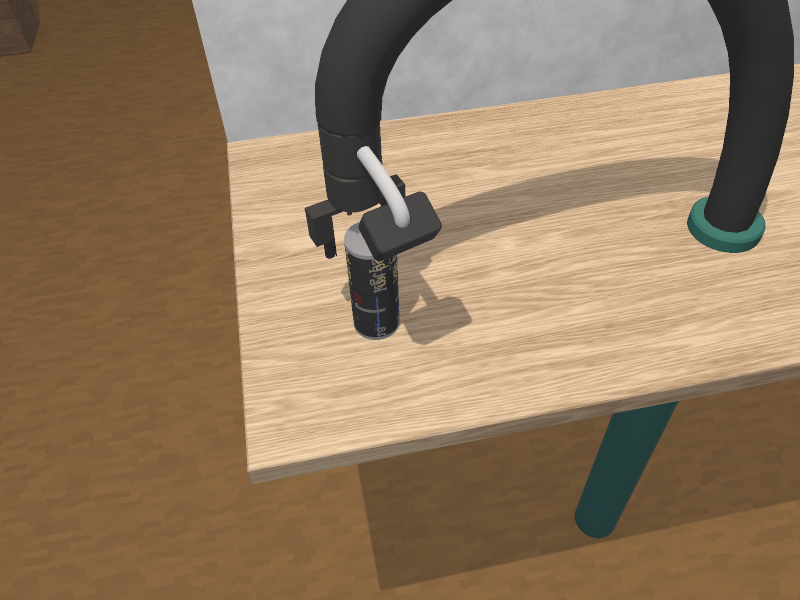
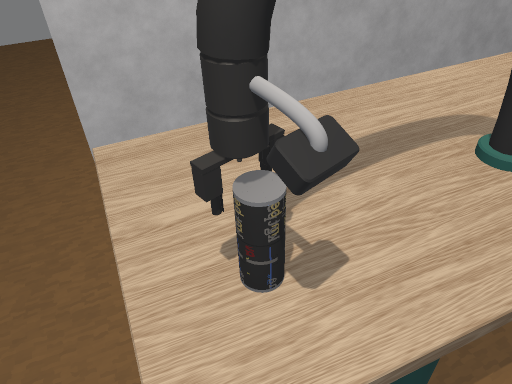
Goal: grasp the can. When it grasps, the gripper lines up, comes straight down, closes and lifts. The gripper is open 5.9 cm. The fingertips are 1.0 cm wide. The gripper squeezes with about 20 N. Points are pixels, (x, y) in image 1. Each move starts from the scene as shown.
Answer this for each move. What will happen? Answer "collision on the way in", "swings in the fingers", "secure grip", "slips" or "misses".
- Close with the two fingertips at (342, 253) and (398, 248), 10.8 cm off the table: secure grip
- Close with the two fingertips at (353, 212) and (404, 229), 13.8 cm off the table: misses
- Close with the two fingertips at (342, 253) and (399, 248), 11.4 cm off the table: secure grip
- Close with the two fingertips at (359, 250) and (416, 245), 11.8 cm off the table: collision on the way in
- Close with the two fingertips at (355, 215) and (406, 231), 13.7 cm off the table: misses
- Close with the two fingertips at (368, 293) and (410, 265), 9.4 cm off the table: slips
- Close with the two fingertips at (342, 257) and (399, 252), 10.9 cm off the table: secure grip
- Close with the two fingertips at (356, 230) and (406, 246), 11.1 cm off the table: slips
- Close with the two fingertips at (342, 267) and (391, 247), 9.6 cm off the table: secure grip
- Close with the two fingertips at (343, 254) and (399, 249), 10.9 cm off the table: secure grip
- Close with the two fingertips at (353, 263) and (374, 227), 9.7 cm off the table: collision on the way in
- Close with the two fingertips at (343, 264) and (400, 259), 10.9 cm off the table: secure grip
